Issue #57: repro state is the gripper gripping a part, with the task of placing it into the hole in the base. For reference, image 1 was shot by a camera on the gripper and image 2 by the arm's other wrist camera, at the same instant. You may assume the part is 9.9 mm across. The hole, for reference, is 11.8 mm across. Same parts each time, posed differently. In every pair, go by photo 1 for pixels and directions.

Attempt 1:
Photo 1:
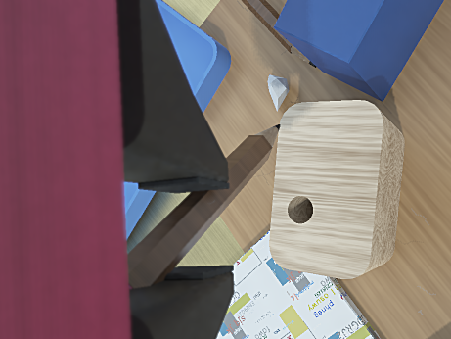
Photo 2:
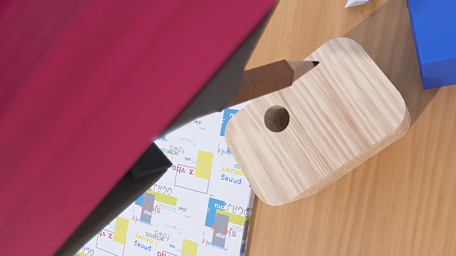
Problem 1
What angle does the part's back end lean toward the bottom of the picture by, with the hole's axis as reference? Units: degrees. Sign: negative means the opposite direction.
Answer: 34
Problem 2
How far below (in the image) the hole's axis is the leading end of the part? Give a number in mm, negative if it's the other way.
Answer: -29.9
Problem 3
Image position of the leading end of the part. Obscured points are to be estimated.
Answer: (279, 125)

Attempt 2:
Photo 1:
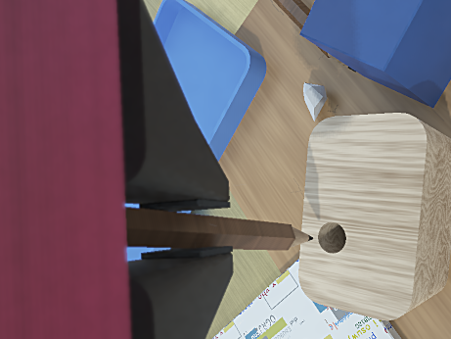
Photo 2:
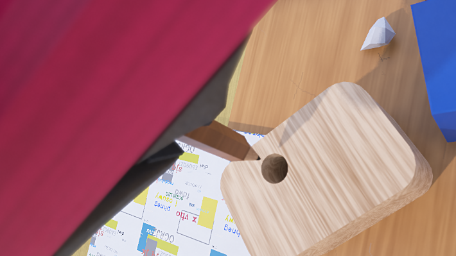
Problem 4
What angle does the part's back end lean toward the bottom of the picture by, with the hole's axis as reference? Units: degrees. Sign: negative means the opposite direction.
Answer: -5
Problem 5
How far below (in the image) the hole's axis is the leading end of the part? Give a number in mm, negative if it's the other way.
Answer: -0.6
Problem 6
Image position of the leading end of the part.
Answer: (312, 238)

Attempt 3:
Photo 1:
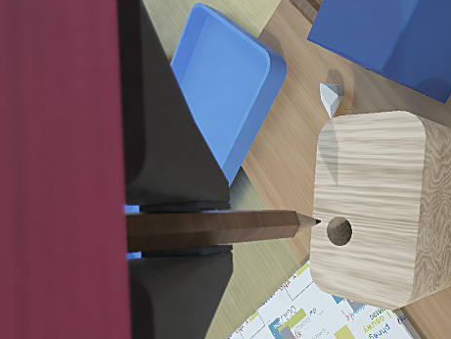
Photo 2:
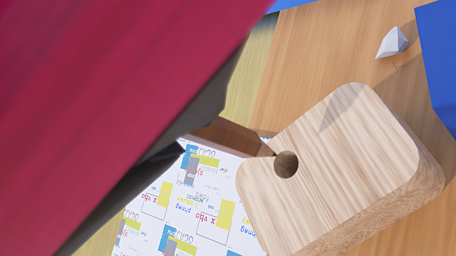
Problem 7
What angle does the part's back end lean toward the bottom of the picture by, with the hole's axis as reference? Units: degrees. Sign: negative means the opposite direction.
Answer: 0
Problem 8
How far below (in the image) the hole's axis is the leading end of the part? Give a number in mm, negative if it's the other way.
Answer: -4.2
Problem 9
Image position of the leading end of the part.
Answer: (319, 221)
